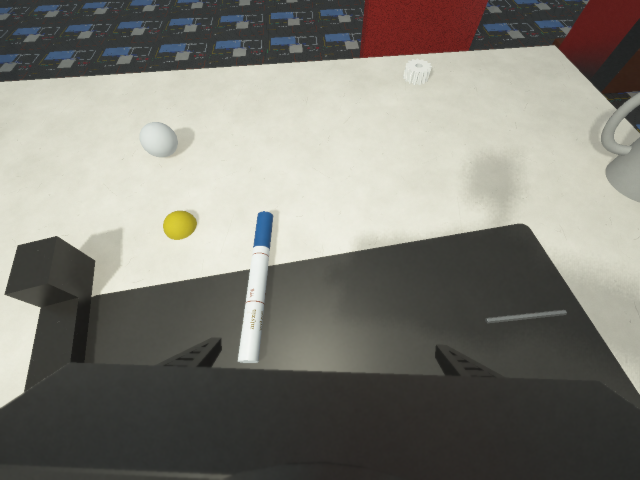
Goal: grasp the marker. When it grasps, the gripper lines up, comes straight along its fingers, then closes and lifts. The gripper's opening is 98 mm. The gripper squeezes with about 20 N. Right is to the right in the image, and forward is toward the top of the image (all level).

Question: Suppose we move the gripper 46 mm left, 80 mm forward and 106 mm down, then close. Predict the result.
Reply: It's held firmly, and lifts cleanly.
